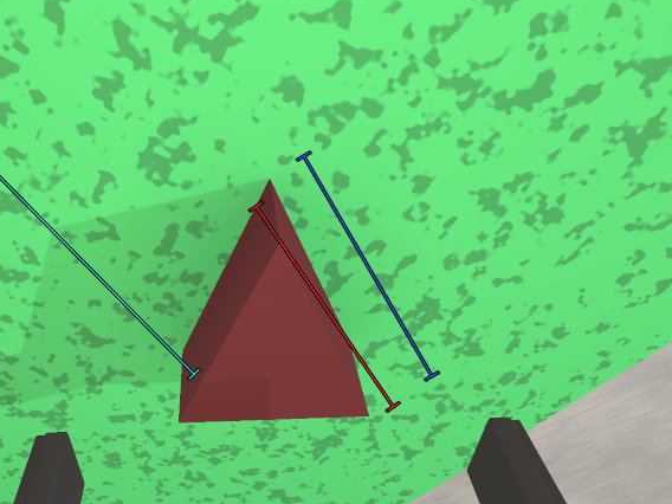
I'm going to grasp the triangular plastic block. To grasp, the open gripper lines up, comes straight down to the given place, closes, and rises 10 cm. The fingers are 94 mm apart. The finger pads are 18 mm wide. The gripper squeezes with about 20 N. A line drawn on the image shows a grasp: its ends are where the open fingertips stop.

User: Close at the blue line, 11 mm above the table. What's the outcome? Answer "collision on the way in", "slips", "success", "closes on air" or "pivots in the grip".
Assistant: closes on air
